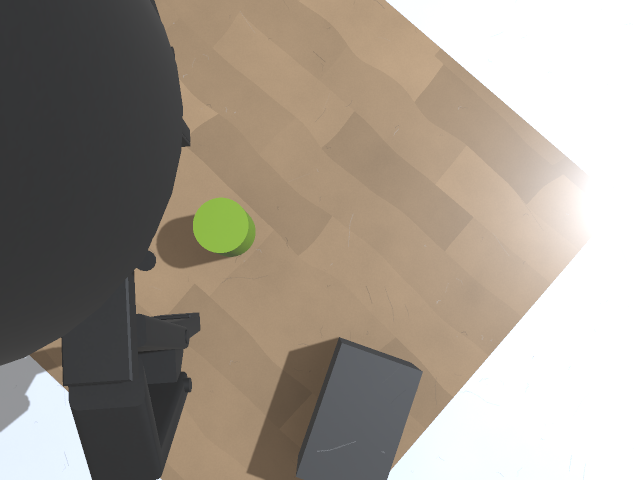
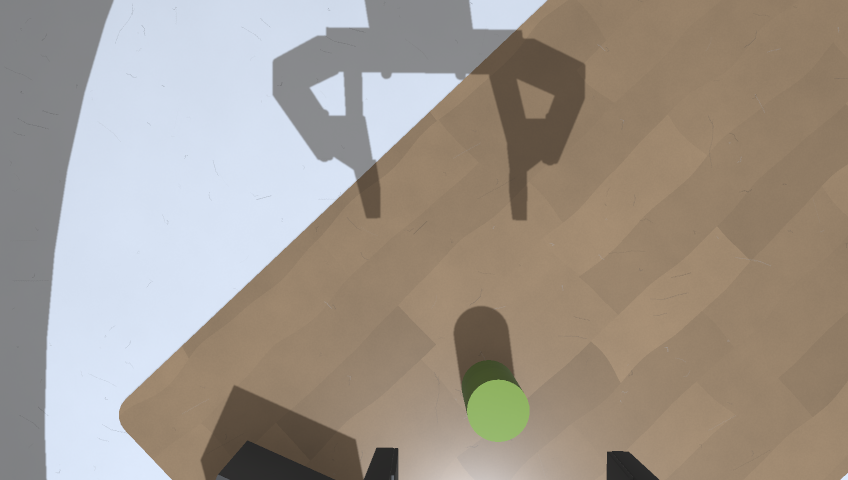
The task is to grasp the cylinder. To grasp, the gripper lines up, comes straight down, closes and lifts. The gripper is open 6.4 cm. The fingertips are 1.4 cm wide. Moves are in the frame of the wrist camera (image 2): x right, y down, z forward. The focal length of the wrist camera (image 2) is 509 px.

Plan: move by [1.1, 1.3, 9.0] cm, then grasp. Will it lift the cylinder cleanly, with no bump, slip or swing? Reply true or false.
true

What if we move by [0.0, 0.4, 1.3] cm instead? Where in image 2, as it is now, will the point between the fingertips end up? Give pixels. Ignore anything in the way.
[496, 465]

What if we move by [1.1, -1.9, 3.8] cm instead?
[515, 377]

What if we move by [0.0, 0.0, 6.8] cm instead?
[478, 402]

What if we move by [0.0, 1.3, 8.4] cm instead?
[474, 418]

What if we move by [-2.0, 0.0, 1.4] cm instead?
[436, 454]

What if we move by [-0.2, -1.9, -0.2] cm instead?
[497, 413]
